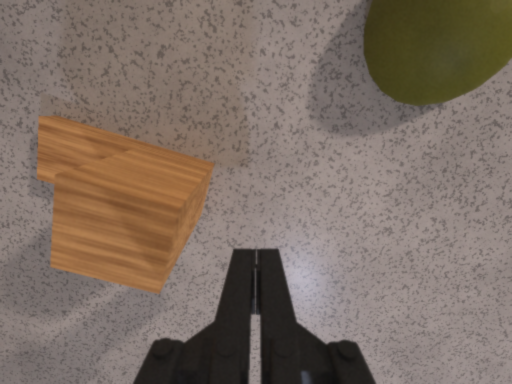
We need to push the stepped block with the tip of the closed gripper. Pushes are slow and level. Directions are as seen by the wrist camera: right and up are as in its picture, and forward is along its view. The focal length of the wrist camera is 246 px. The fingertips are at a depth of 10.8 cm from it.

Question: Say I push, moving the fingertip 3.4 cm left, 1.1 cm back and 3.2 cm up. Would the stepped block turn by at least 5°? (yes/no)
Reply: yes
